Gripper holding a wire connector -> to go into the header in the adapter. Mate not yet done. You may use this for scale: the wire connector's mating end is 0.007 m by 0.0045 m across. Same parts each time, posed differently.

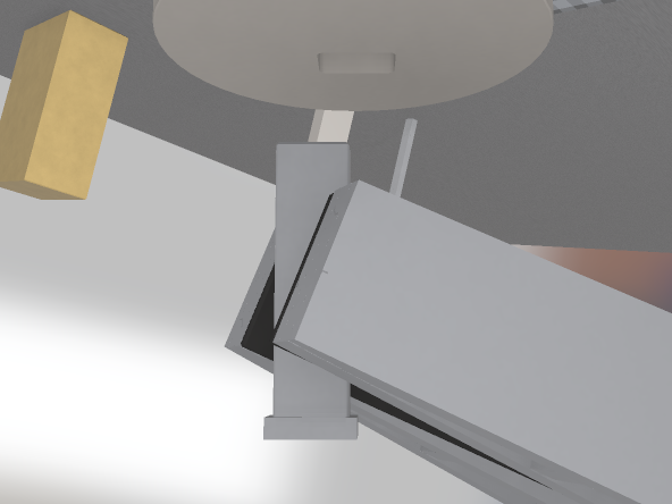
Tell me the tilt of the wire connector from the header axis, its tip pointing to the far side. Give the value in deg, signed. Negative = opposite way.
0
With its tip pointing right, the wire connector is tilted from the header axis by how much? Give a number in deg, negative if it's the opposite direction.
0
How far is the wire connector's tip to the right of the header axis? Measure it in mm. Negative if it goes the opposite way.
-4.1
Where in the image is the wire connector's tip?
(314, 147)
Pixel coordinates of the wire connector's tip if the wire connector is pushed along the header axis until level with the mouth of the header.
(314, 64)
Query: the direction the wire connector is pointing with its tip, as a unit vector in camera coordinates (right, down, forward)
[0.00, -0.99, 0.10]

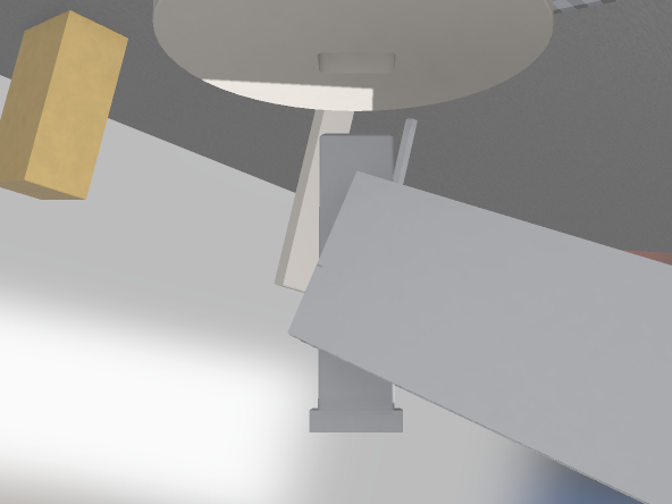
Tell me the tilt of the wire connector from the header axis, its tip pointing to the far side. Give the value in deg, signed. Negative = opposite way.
0
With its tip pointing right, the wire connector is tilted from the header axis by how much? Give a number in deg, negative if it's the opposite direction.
0
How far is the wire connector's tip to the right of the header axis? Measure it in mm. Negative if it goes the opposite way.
0.0
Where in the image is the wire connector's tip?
(356, 139)
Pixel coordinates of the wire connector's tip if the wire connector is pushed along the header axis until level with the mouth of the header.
(356, 63)
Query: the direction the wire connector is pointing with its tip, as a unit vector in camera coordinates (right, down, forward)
[0.00, -0.99, 0.10]

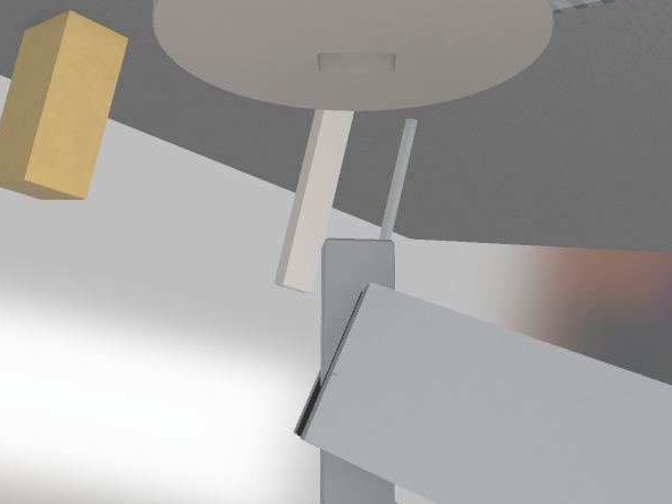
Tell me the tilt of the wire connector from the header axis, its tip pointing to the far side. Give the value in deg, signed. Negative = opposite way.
3
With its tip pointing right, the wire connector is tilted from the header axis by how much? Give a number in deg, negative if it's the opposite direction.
0
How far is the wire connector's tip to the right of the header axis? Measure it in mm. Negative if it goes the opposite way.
0.1
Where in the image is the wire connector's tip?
(357, 242)
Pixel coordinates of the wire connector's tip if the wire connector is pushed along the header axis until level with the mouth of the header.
(357, 79)
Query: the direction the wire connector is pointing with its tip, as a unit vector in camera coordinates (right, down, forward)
[0.00, -0.99, 0.15]

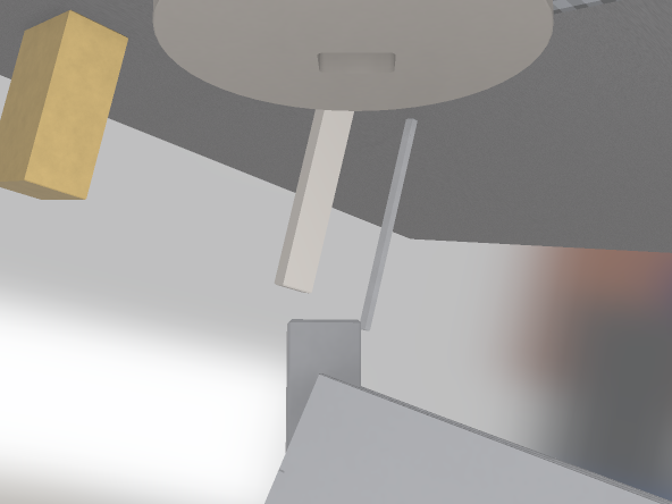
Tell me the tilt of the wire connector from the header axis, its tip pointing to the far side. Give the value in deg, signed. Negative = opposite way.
-1
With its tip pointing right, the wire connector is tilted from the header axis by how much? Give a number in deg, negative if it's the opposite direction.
0
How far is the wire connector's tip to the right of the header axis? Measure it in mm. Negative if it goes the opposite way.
-3.2
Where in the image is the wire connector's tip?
(323, 320)
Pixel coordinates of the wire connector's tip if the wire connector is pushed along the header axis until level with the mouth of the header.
(324, 73)
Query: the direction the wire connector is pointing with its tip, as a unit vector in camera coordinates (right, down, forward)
[0.00, -1.00, 0.08]

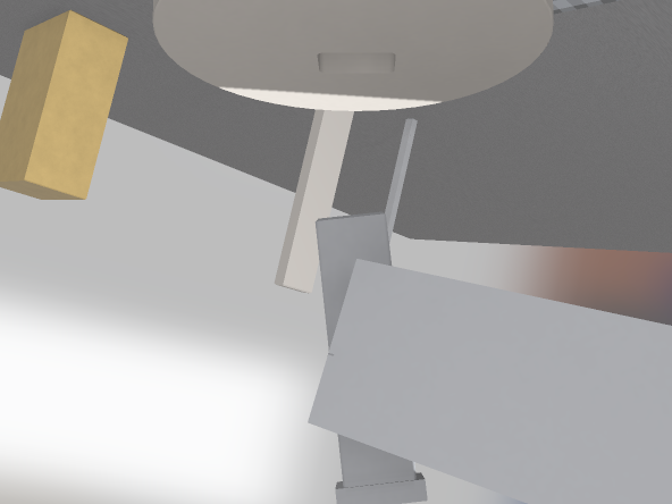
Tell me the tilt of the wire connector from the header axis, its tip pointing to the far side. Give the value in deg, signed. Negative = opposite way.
0
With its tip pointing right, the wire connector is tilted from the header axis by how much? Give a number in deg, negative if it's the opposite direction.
-6
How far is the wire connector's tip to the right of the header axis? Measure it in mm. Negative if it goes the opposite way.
-0.6
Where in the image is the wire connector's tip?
(350, 219)
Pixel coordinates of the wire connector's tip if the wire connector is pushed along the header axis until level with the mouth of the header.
(350, 75)
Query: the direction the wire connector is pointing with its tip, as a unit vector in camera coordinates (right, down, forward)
[-0.11, -0.99, 0.10]

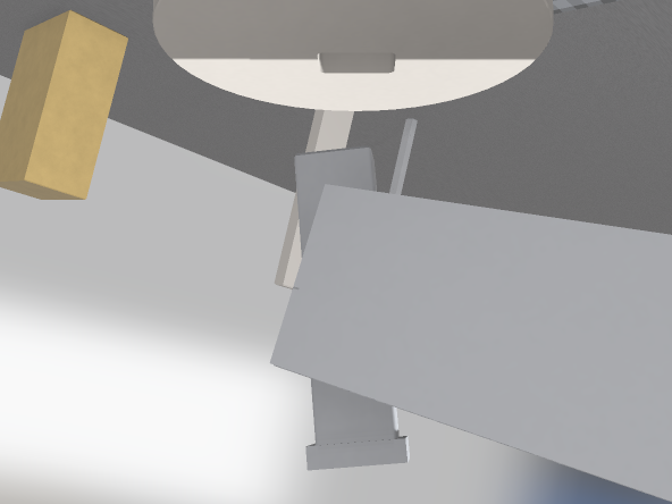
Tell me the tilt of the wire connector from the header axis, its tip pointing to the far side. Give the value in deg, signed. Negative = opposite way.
3
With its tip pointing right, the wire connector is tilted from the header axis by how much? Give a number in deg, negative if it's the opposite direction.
-5
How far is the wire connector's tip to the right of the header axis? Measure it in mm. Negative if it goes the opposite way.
-2.1
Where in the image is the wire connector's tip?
(334, 156)
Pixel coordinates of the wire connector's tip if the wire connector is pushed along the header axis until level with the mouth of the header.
(335, 47)
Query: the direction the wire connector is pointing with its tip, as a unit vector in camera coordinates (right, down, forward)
[-0.08, -0.99, 0.15]
